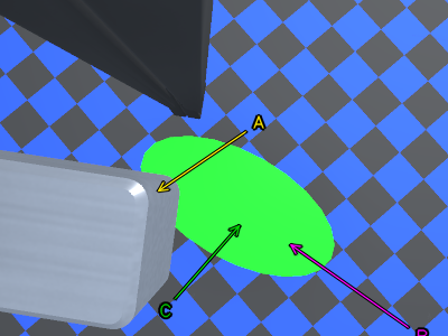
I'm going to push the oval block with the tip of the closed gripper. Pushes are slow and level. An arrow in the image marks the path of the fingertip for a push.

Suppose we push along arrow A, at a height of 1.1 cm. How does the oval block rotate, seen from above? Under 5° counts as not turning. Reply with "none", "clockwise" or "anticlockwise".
anticlockwise
